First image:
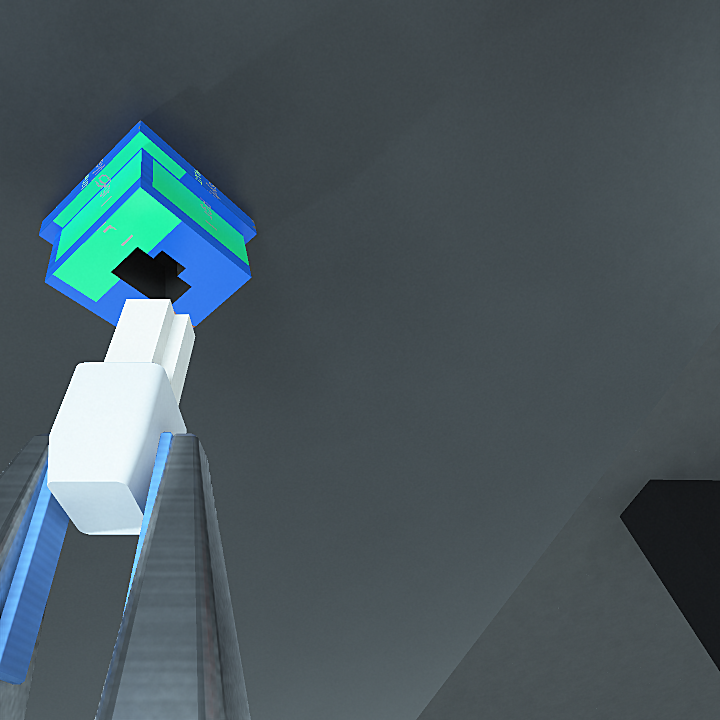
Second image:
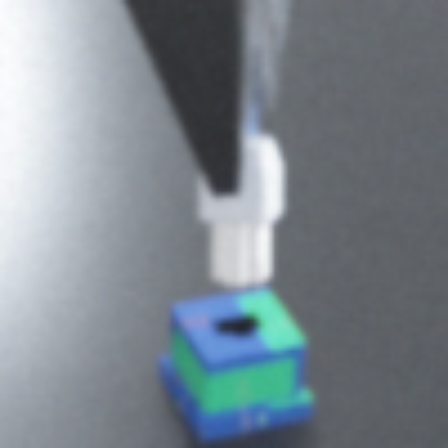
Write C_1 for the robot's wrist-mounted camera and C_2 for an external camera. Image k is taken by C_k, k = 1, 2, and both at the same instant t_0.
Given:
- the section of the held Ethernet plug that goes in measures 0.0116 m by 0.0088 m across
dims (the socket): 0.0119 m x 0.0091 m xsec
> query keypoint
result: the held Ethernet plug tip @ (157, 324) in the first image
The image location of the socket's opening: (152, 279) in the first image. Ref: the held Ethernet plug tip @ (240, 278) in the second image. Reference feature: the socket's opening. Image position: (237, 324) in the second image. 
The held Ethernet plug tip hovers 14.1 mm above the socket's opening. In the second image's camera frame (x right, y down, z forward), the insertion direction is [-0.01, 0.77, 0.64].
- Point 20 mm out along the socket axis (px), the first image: (151, 351)
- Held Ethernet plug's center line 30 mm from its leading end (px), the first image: (108, 489)
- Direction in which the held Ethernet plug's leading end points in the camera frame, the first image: [0.00, -0.75, 0.66]
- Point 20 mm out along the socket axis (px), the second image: (241, 254)
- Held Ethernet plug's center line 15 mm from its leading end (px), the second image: (239, 216)
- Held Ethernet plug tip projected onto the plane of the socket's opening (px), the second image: (238, 327)
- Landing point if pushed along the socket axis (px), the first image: (157, 276)
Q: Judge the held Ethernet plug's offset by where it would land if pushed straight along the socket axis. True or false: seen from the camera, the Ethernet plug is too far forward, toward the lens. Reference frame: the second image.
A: True
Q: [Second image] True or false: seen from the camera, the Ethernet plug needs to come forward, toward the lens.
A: False
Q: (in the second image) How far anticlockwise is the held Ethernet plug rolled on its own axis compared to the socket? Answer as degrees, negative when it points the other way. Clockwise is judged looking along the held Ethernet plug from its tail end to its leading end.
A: -37
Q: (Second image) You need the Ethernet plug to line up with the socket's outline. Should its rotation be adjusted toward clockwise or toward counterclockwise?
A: It should be adjusted toward counterclockwise.
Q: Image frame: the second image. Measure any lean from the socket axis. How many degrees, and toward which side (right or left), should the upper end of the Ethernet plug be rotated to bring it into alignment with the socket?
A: 4° to the right
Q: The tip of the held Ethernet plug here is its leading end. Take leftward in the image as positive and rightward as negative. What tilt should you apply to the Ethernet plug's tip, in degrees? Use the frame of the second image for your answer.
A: 4°
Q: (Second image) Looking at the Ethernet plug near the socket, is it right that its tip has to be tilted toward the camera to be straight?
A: No
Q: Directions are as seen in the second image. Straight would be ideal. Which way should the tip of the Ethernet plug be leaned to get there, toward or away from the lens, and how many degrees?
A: Away from the lens, 15°
